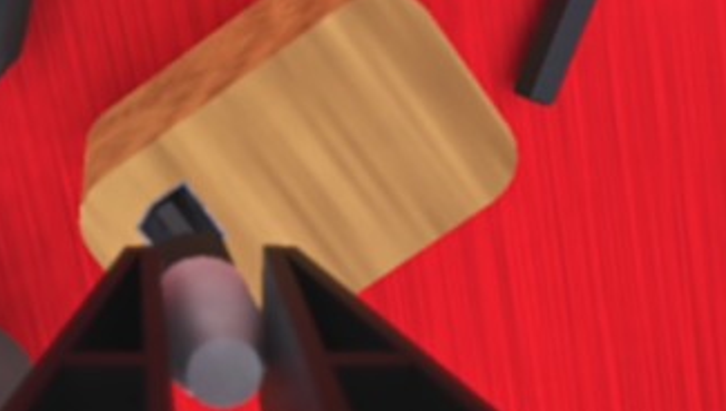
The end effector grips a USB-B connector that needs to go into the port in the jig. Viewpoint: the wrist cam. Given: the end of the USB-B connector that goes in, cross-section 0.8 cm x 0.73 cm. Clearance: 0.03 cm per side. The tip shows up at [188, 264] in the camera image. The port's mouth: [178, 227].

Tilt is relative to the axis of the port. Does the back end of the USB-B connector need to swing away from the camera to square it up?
Yes
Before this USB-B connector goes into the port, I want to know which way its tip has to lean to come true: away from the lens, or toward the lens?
Toward the lens
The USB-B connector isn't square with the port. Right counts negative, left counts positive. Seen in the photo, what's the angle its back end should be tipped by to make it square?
3.2°
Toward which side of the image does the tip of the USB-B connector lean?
Left
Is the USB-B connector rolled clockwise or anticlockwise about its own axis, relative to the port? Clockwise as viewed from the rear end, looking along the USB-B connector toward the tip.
clockwise
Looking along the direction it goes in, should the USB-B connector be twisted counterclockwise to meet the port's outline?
Yes.
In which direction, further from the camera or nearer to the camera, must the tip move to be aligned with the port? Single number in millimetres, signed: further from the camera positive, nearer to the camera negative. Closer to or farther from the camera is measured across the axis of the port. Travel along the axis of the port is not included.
-1
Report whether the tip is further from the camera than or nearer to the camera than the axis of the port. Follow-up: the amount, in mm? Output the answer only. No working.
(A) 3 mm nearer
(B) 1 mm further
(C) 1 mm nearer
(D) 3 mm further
B
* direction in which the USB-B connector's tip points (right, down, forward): [-0.05, -0.21, 0.98]
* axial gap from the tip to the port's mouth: 10 mm
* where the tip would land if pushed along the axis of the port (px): [183, 234]
